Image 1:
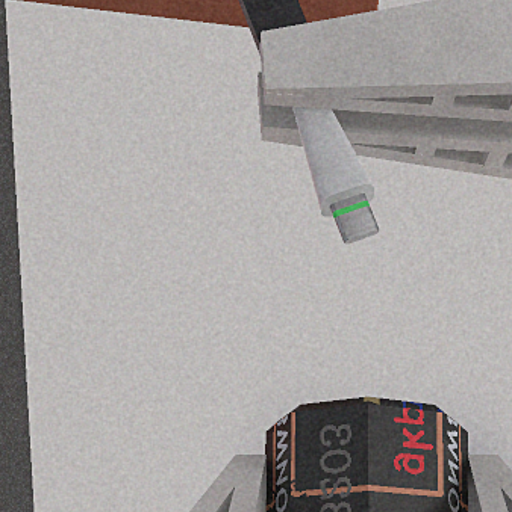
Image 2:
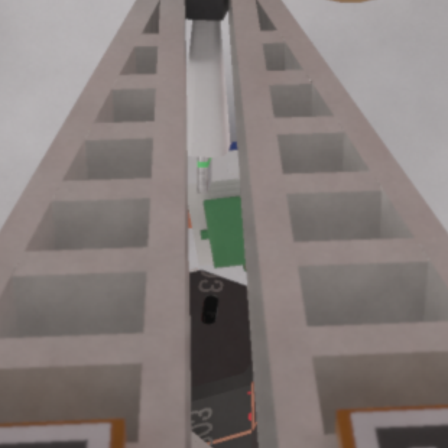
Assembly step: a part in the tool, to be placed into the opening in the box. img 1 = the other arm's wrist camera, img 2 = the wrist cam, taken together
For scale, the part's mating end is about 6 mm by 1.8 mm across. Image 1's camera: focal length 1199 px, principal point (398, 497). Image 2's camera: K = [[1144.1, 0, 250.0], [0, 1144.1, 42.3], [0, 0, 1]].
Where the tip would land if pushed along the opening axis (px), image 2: (209, 323)
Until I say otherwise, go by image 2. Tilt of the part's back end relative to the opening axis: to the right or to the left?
Right
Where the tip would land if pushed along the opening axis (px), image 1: (362, 427)
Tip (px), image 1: (362, 237)
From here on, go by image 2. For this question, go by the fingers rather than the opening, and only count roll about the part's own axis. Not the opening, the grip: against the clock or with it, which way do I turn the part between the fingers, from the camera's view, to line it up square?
against
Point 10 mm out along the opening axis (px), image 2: (208, 267)
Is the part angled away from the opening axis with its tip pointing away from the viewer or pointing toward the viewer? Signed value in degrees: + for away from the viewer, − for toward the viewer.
-20
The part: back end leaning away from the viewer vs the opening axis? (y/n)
Yes
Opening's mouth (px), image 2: (209, 308)
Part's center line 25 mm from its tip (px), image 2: (206, 31)
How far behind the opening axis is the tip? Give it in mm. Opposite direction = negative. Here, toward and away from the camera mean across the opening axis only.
-3.4
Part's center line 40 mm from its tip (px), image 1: (276, 21)
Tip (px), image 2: (204, 187)
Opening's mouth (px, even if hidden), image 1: (339, 426)
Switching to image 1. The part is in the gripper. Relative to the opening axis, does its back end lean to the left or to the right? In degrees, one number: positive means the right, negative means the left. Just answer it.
-20
